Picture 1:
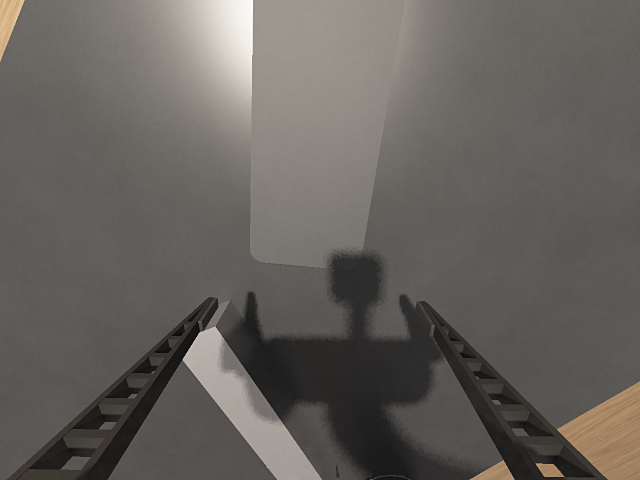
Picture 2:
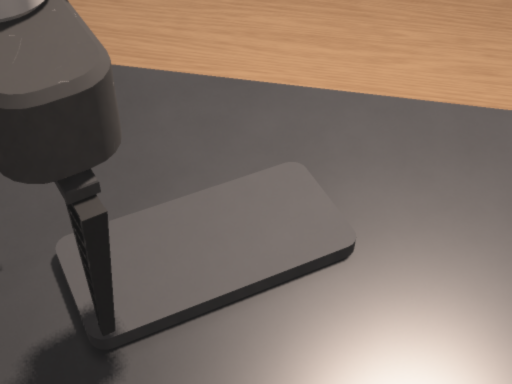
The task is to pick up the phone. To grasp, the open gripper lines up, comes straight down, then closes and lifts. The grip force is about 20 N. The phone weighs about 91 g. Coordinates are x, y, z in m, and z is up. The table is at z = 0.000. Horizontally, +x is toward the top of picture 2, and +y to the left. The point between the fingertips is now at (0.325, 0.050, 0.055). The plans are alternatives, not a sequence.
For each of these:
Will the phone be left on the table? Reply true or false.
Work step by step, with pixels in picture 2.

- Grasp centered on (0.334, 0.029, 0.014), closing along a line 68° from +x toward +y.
Open fingertips: (34, 253) and (210, 315)
Their height above the table: 0.014 m
Way in: clear.
Between the pads: nothing. They close 0.005 m short of it.
Answer: true

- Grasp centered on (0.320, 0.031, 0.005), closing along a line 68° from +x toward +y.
Open fingertips: (28, 283) and (205, 347)
Their height above the table: 0.005 m
Way in: clear.
The fingers overlap it by 0.005 m from their tips.
They meet a corner or a slope.
That's too steep for friction to hold.
Answer: true

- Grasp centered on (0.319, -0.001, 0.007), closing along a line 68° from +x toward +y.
Open fingertips: (87, 284) and (269, 348)
Their height above the table: 0.007 m
Way in: a finger hits the phone at (86, 277).
Answer: true

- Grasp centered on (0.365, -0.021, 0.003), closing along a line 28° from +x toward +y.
Open fingertips: (179, 193) and (262, 320)
Their height above the table: 0.003 m
Way in: clear.
The fingers overlap it by 0.006 m from their tips.
Width at the pads: 0.075 m
Once gripped, the pads press on it head-on.
Weight: about 91 g
Center of mass: (207, 246), 0.003 m horizontally from the middle of where it's gripped
The pads can hold that.
Answer: false

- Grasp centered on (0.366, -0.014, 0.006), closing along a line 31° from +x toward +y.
Open fingertips: (163, 189) and (251, 313)
Their height above the table: 0.006 m
Way in: clear.
The fingers overlap it by 0.003 m from their tips.
Width at the pads: 0.075 m
Once gripped, the pads press on it about 5° from head-on.
Weight: about 91 g
Center of mass: (207, 246), 0.003 m horizontally from the middle of where it's gripped
The pads can hold that.
Answer: false

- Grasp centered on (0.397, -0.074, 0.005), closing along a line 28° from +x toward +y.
Open fingertips: (264, 156) and (355, 271)
Their height above the table: 0.005 m
Way in: clear.
The fingers overlap it by 0.005 m from their tips.
Width at the pads: 0.075 m
Once gripped, the pads press on it head-on.
Weight: about 91 g
Center of mass: (207, 246), 0.065 m horizontally from the middle of where it's gripped
The pads can hold that.
Answer: false

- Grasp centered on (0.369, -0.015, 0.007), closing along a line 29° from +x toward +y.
Open fingertips: (168, 184) and (249, 310)
Their height above the table: 0.007 m
Way in: clear.
The fingers overlap it by 0.003 m from their tips.
Width at the pads: 0.075 m
Once gripped, the pads press on it head-on.
Weight: about 91 g
Center of mass: (207, 246), 0.002 m horizontally from the middle of where it's gripped
The pads can hold that.
Answer: false

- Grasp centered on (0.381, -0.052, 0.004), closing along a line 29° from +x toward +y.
Open fingertips: (229, 175) and (320, 294)
Their height above the table: 0.004 m
Way in: clear.
The fingers overlap it by 0.006 m from their tips.
Width at the pads: 0.076 m
Once gripped, the pads press on it about 5° from head-on.
Weight: about 91 g
Center of mass: (207, 246), 0.039 m horizontally from the middle of where it's gripped
The pads can hold that.
Answer: false
